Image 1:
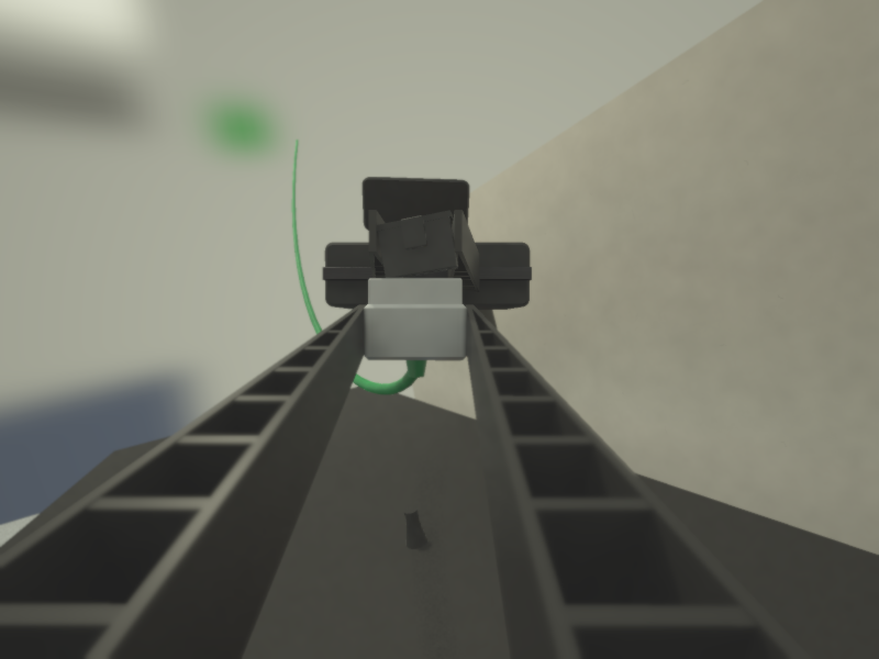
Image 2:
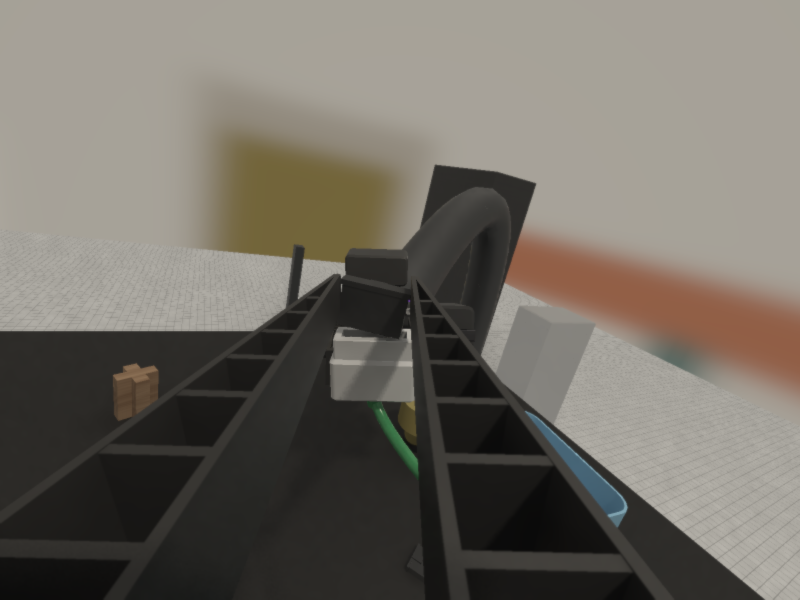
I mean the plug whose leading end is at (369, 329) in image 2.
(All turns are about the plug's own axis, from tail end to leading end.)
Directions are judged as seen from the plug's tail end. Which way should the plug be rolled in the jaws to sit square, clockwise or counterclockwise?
Counterclockwise

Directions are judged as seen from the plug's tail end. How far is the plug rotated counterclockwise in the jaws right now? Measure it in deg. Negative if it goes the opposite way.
-9

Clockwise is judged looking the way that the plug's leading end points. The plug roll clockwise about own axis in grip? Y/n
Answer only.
Yes
